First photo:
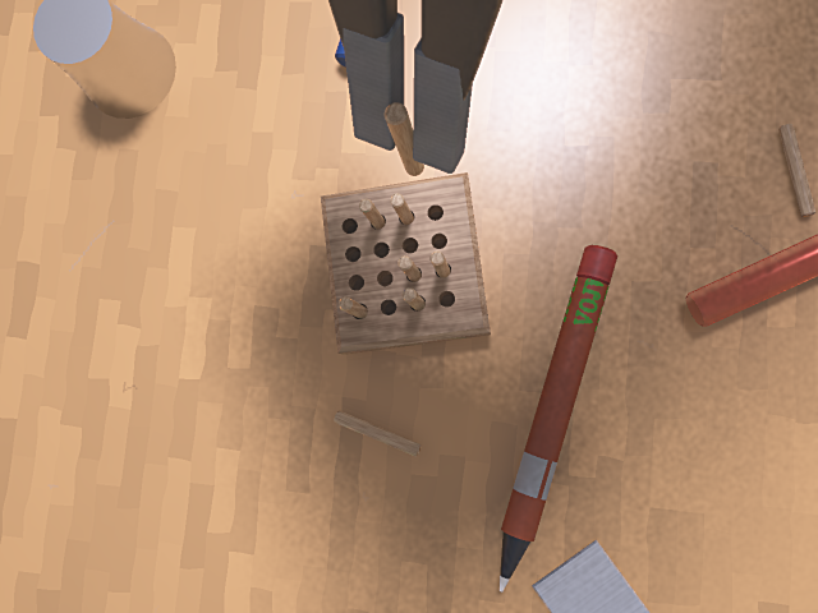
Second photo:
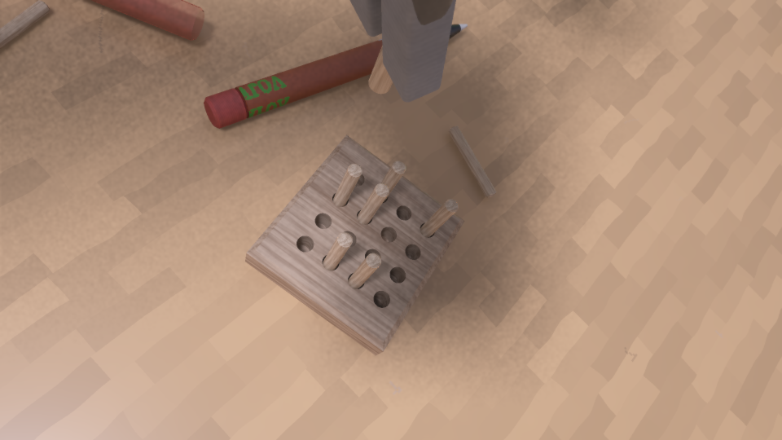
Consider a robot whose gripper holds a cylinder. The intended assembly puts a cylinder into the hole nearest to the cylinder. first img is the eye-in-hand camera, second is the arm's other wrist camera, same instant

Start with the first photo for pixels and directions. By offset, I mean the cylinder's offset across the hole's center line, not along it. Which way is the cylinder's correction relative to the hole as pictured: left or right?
Left
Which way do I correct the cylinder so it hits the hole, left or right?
left
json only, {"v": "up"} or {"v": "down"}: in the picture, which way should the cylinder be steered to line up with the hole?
{"v": "down"}
